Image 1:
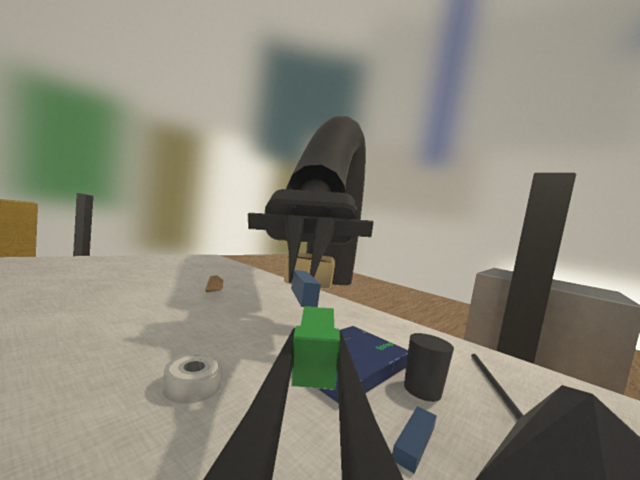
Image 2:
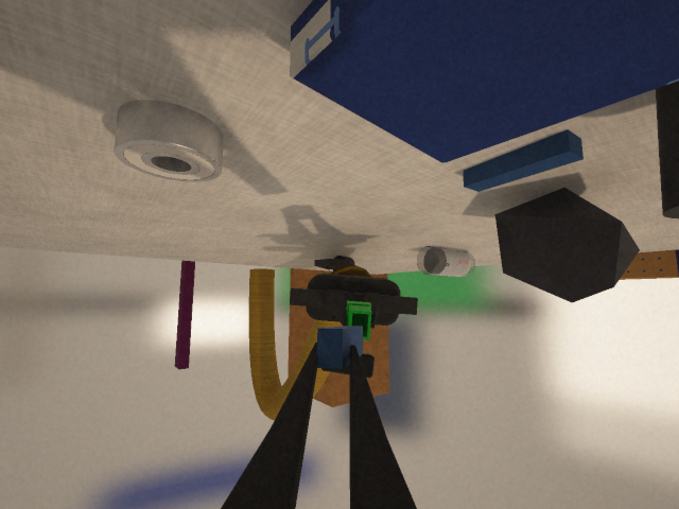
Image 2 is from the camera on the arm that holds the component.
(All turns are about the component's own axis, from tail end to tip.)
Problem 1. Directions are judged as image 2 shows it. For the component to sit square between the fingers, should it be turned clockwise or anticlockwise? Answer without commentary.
clockwise
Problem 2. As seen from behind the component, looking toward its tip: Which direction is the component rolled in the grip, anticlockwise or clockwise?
anticlockwise
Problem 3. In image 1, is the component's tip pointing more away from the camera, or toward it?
toward
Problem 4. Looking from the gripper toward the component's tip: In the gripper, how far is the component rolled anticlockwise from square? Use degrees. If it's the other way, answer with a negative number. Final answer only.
+4
